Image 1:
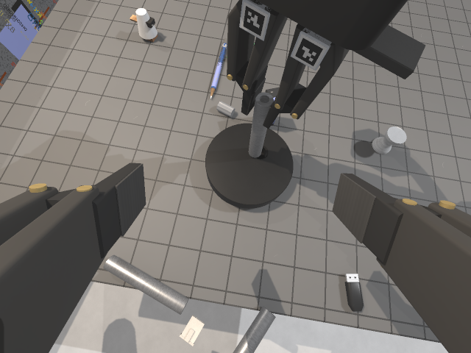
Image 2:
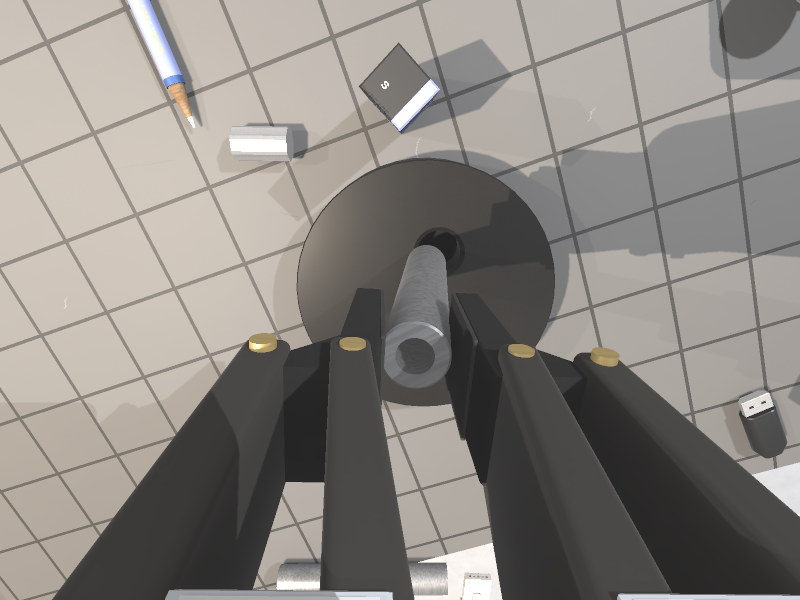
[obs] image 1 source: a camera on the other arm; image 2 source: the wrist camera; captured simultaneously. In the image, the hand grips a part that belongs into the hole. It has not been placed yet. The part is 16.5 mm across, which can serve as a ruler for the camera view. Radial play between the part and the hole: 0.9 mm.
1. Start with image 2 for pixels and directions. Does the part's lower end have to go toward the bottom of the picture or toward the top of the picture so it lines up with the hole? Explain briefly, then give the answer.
Tip at (426, 264), hole at (439, 252)
Gap along the axis ≈ 2.5 mm
Pushed straight in, it lands at (426, 262)
Its miss has a component of 10.1 px toward the bottom of the picture
Scale that way ≈ 2.29 px/mm
Offset = 10.1 / 2.29 = 4.4 mm
Final answer: Up
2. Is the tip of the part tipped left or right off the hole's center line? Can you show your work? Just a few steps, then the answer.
Tip at (426, 264)
50 mm back along its center line: (422, 297)
If it were straight, that would be at (432, 301)
The difference has a component of 10.7 px left
At about 3.1 px/mm, that's 10.7 / 3.1 = 3.5 mm
Its rear end leans asin(3.5 / 50) = 4° that way, so its tip points right
Final answer: Right
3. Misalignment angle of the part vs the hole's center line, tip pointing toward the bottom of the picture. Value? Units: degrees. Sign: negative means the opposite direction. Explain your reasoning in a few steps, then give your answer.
Tip at (426, 264)
50 mm back along its center line: (422, 297)
If it were straight, that would be at (432, 301)
The difference has a component of 4.3 px toward the top of the picture
At about 2.94 px/mm, that's 4.3 / 2.94 = 1.5 mm
Its rear end leans asin(1.5 / 50) = 2° that way, so its tip points toward the bottom of the picture
Final answer: 2
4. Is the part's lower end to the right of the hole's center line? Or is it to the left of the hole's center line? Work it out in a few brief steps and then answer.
Tip at (426, 264), hole at (439, 252)
Gap along the axis ≈ 2.5 mm
Pushed straight in, it lands at (426, 262)
Its miss has a component of 12.8 px left
Scale that way ≈ 2.34 px/mm
Offset = 12.8 / 2.34 = 5.5 mm
Final answer: Left
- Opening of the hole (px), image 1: (259, 152)
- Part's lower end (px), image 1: (254, 151)
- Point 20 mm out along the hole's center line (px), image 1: (262, 145)
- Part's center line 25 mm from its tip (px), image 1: (256, 141)
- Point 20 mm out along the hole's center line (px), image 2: (442, 264)
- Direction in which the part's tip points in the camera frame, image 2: [0.08, -0.28, 0.96]
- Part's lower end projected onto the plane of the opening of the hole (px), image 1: (254, 152)
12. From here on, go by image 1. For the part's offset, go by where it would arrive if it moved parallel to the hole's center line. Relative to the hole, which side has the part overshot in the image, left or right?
Left
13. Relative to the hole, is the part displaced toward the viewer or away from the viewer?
Toward the viewer
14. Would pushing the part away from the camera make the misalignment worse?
No
